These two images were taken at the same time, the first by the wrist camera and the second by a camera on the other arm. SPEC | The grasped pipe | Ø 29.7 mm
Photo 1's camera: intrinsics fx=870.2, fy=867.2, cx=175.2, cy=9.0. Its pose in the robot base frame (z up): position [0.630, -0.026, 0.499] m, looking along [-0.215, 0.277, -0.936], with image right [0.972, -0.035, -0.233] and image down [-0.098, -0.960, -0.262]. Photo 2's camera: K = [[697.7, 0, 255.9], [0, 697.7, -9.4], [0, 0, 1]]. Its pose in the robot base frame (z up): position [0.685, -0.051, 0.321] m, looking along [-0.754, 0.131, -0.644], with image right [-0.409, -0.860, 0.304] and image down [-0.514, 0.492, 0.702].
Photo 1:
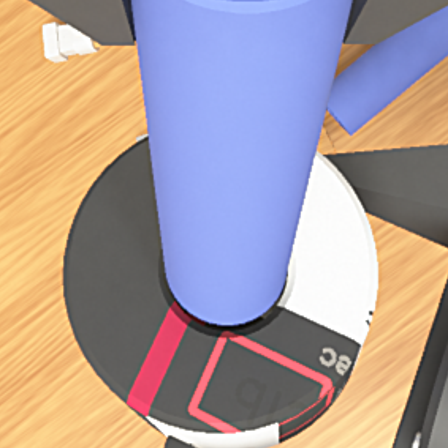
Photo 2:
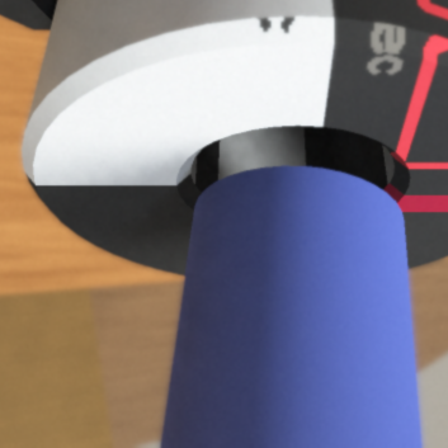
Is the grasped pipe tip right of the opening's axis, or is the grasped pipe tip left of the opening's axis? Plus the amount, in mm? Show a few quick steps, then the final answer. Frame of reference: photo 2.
Tip at (297, 221), opening at (292, 186)
Gap along the axis ≈ 5.6 mm
Pushed straight in, it lands at (296, 185)
Its miss has a component of 3.6 px right
Scale that way ≈ 6.76 px/mm
Offset = 3.6 / 6.76 = 0.5 mm
=> right, 0.5 mm

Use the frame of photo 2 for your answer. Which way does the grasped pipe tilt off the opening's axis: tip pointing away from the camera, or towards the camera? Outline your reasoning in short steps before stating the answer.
If it were straight, the grasped pipe would be seen about 66° from end-on
It's seen about 63° from end-on
Its tail end leans 66 - 63 = 3° towards the camera, so its tip points away from the camera
=> away
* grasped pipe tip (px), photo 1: (225, 262)
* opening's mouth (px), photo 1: (226, 265)
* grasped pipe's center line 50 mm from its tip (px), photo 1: (230, 179)
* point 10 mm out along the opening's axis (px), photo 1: (224, 254)
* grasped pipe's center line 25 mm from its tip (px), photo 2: (291, 421)
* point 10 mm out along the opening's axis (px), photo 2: (295, 253)
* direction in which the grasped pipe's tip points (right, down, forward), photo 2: [0.07, -0.70, 0.71]
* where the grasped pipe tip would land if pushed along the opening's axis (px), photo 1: (227, 268)
